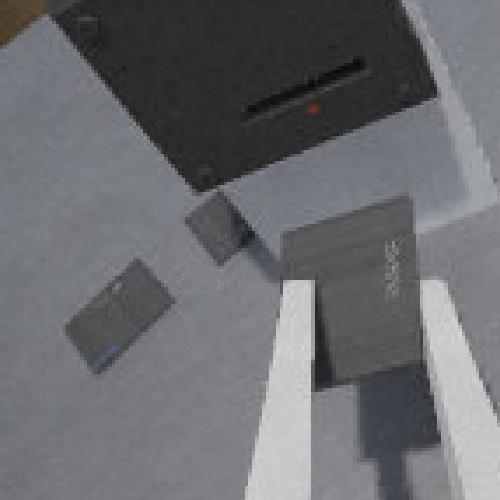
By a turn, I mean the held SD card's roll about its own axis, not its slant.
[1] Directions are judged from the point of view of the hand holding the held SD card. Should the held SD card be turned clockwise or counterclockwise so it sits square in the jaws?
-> clockwise
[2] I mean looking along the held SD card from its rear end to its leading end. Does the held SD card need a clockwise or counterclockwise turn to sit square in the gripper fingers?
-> clockwise
